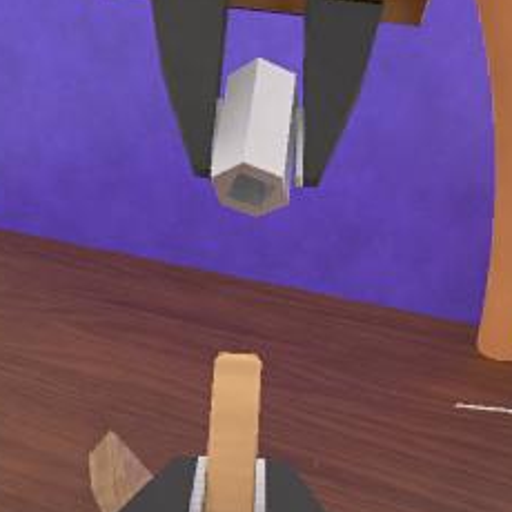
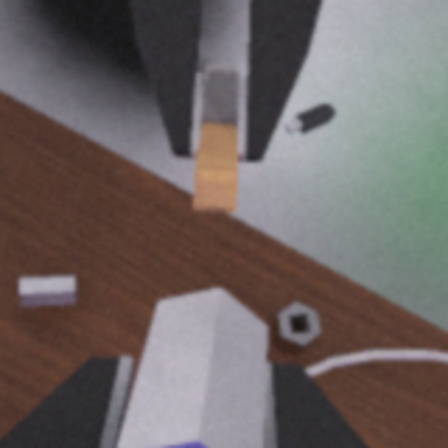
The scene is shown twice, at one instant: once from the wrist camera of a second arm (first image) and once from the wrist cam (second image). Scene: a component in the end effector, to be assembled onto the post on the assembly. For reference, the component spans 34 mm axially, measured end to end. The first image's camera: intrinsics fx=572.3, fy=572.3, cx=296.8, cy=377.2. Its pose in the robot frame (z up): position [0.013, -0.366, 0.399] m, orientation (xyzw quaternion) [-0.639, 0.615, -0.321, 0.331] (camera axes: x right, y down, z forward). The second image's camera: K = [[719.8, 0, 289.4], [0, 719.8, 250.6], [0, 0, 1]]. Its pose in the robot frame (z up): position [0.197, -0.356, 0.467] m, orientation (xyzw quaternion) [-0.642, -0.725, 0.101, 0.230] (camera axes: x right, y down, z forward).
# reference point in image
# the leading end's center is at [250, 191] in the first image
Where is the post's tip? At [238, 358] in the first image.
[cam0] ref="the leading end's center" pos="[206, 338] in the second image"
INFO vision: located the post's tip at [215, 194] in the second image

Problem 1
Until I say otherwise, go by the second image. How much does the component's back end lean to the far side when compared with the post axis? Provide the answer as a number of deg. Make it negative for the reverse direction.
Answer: 5
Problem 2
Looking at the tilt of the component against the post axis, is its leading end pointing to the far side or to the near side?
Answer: Near side
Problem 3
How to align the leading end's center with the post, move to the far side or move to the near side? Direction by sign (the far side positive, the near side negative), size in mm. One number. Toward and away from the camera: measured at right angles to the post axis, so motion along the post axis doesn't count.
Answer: -8
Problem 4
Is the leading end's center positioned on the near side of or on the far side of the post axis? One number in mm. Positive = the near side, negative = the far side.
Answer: -8
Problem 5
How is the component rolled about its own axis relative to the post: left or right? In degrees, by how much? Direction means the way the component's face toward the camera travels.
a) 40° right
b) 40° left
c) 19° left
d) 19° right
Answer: c
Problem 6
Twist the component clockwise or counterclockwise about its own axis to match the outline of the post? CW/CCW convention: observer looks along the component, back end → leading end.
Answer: Clockwise
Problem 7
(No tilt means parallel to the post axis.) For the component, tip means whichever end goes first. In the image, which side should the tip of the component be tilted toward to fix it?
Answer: Left
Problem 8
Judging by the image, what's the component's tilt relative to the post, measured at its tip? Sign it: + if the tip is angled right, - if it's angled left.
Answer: 3°
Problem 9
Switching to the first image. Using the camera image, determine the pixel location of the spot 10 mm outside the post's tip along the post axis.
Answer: [241, 314]
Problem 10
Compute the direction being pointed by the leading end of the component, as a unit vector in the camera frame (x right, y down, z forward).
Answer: [-0.08, 0.93, -0.37]
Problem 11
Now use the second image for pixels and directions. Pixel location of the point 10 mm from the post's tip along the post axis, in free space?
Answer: [214, 211]
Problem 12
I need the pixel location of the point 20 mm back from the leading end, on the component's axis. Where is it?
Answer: [192, 423]
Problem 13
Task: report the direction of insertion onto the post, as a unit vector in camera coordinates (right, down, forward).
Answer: [-0.07, -0.42, 0.90]
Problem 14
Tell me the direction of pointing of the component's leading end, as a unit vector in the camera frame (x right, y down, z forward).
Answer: [0.00, -0.49, 0.87]
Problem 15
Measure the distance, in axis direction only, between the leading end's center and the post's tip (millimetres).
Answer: 46 mm
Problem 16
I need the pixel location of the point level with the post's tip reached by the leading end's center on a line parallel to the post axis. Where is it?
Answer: [213, 226]
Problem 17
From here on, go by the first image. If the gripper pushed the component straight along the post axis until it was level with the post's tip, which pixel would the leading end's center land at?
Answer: [239, 368]
